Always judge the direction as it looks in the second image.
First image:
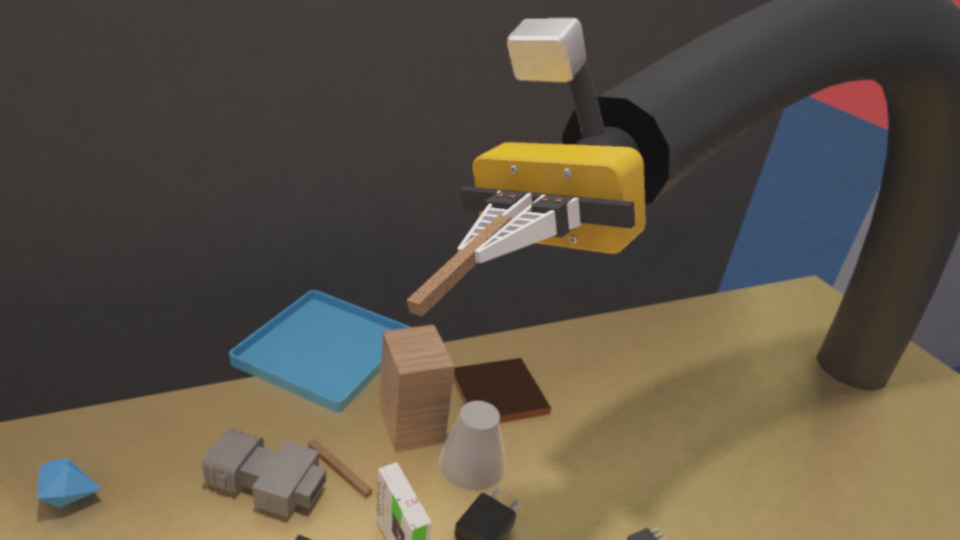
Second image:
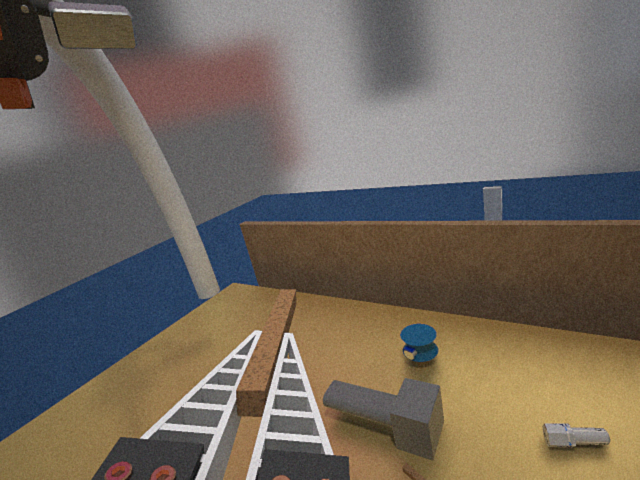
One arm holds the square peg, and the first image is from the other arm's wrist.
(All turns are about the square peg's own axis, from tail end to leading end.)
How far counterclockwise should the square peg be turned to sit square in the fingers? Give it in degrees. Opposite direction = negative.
-5
